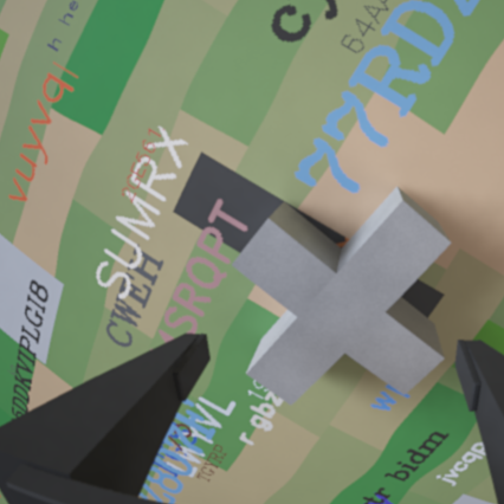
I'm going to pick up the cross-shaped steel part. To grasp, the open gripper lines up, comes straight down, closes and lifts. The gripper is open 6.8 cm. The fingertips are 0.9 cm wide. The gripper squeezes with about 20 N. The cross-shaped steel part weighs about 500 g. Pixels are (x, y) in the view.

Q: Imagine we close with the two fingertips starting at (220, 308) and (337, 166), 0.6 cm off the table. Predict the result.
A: It's held firmly, and lifts cleanly.
